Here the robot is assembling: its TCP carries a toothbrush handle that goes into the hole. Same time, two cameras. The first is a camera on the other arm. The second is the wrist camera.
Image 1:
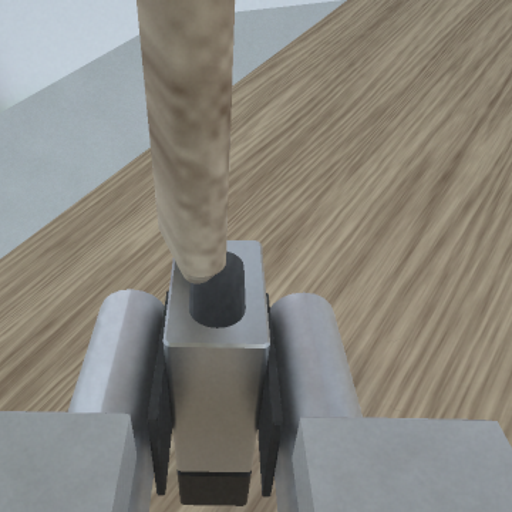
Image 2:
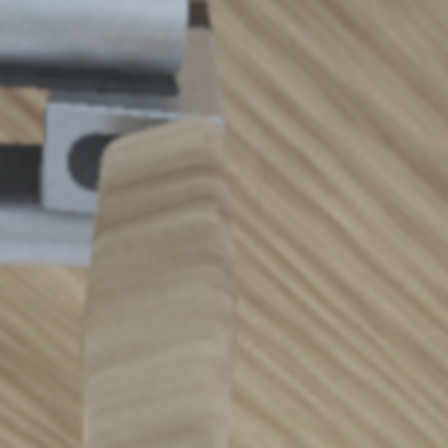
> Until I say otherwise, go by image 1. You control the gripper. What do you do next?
Roll the toothbrush handle 22 degrees clockwise, as seen from its rear end. Shift the toothbrush handle 3.9 mm right and 4.1 mm toward the camera. Then slide it straight in.
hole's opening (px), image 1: [217, 285]
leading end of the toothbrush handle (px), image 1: [191, 263]
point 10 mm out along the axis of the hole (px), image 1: [218, 229]
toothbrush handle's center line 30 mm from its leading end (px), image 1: [183, 42]
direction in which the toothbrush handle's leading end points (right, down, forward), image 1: [-0.01, 0.67, 0.74]
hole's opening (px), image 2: [130, 165]
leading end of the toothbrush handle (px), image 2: [163, 141]
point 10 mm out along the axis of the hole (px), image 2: [129, 198]
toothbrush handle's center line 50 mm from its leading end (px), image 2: [158, 346]
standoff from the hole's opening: 1.0 mm
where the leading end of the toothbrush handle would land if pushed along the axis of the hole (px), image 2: [163, 138]
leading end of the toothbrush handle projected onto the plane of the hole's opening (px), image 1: [191, 268]
